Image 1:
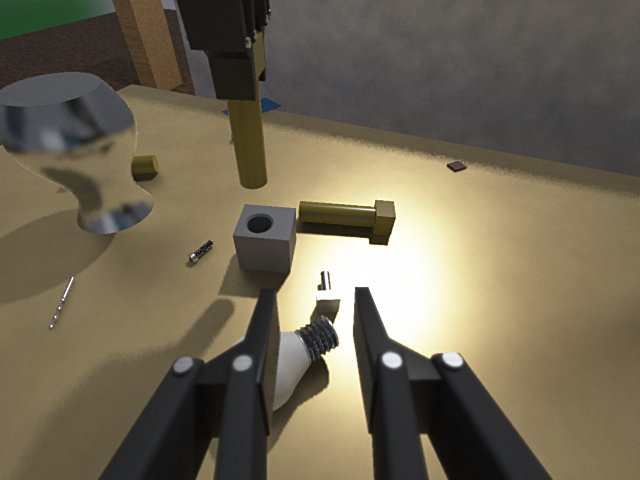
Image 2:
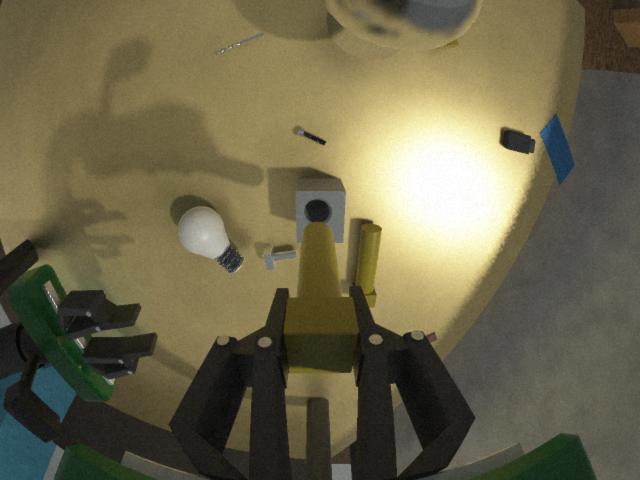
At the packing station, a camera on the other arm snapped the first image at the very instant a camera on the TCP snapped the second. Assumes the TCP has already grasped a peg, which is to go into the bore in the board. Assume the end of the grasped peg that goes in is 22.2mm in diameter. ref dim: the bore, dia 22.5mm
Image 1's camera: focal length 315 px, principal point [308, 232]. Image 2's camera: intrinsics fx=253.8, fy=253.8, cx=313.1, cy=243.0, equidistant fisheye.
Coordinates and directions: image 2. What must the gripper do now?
It's lined up and straight, so push it straight in.
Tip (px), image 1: [253, 180]
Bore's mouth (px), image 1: [259, 222]
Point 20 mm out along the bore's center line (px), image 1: [256, 205]
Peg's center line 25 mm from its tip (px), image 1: [250, 153]
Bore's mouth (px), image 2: [316, 212]
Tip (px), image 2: [317, 236]
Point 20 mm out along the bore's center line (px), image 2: [317, 221]
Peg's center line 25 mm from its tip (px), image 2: [318, 254]
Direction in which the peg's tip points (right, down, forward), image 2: [0.00, -0.47, 0.88]
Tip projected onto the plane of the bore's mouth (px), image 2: [316, 212]
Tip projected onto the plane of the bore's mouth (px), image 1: [259, 223]
